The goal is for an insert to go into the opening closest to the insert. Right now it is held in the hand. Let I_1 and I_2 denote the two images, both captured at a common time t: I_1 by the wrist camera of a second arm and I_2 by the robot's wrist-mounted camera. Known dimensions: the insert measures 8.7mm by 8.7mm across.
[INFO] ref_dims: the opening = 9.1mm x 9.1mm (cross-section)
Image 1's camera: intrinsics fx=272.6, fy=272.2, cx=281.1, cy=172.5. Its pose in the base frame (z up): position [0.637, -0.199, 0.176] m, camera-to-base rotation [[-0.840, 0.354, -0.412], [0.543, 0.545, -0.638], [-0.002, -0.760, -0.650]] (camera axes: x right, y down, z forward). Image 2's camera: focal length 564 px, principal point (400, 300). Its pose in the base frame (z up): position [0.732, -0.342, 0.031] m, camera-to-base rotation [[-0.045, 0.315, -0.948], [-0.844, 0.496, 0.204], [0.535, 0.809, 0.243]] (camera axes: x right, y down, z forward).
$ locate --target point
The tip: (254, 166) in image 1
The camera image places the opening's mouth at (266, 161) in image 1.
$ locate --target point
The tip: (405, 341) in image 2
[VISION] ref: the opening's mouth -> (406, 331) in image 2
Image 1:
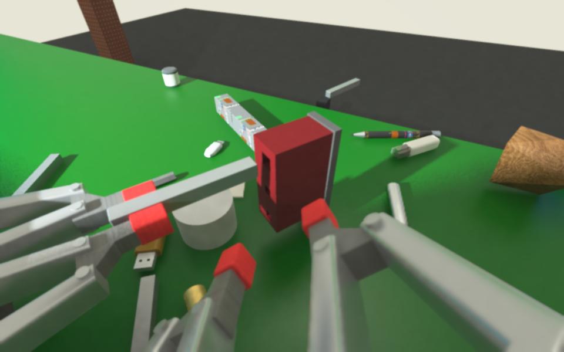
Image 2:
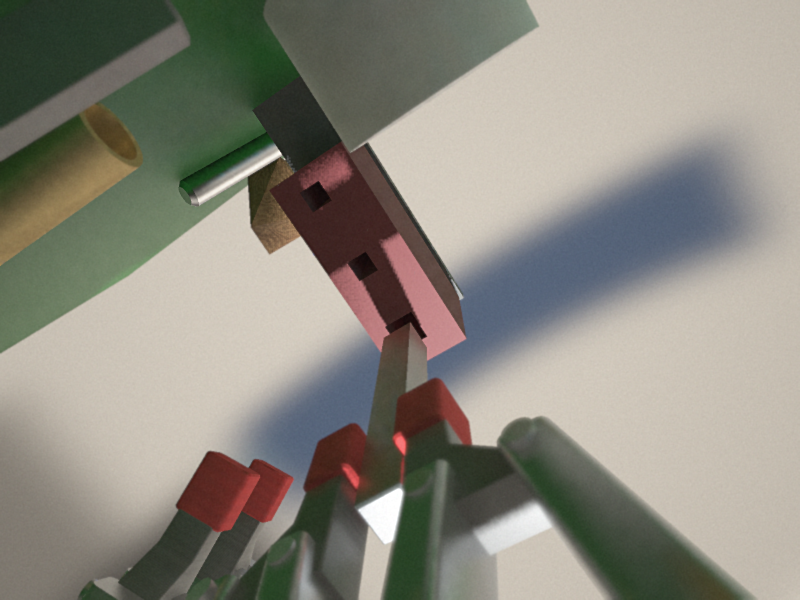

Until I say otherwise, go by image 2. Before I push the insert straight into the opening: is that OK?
Yes. It's lined up and straight, so push it straight in.
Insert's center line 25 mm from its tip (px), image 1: (211, 182)
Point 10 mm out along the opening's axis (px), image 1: (250, 168)
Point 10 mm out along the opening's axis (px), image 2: (404, 345)
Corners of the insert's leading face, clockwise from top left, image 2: (386, 337), (409, 324), (424, 345), (401, 358)
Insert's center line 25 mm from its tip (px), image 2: (402, 382)
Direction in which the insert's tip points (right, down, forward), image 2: [0.04, -0.31, 0.95]
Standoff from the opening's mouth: 7.5 mm
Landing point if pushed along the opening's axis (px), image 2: (406, 331)
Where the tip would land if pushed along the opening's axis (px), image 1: (266, 161)
